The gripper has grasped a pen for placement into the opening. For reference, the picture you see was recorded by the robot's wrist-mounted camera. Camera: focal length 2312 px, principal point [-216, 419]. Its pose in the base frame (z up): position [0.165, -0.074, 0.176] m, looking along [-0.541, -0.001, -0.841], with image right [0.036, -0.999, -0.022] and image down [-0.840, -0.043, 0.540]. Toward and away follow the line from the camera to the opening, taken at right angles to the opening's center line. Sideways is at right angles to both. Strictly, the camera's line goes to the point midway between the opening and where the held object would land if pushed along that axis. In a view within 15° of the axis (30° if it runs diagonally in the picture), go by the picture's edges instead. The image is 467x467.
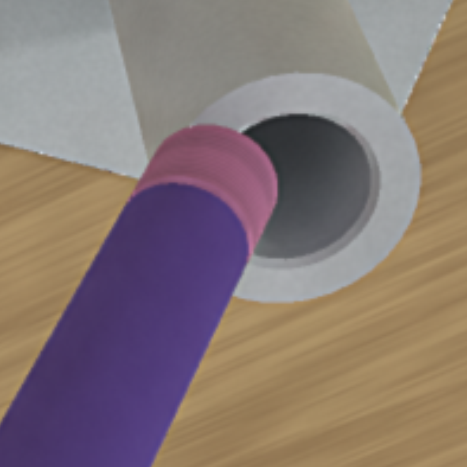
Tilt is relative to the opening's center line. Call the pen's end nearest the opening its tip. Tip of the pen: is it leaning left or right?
Right.

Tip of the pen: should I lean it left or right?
Left.

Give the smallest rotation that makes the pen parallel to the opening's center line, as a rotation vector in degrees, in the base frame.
[21, 5, 0]

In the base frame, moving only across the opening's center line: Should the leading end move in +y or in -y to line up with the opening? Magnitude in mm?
7 mm -y

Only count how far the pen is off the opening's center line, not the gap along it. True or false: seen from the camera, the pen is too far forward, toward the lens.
True

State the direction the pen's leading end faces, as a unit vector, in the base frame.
[0.08, -0.36, -0.93]

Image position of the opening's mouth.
[290, 191]

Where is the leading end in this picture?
[215, 176]

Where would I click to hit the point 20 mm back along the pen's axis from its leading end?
[148, 305]

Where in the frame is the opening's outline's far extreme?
[311, 257]

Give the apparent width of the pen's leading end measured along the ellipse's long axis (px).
106

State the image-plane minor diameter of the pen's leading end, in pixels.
90

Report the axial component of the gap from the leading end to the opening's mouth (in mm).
3

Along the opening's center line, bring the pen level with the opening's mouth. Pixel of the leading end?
[211, 160]
